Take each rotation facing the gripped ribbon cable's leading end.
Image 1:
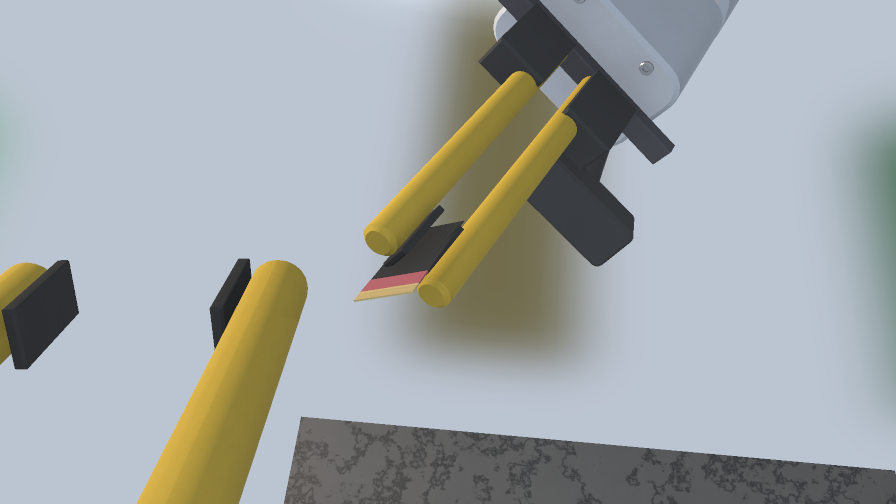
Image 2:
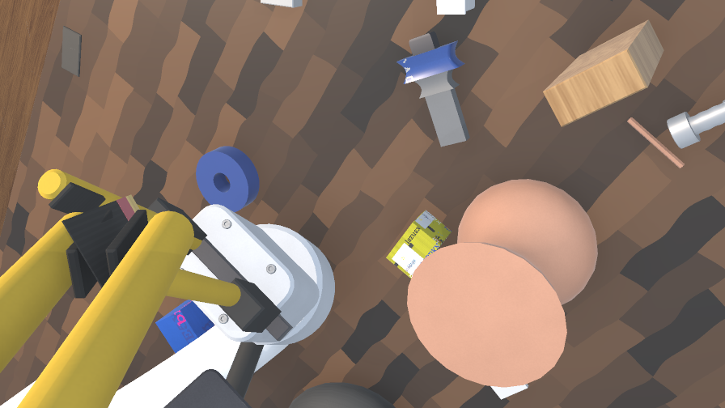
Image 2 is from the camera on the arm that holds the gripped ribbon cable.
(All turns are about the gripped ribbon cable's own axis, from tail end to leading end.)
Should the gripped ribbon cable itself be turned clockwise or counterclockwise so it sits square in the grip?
Counterclockwise
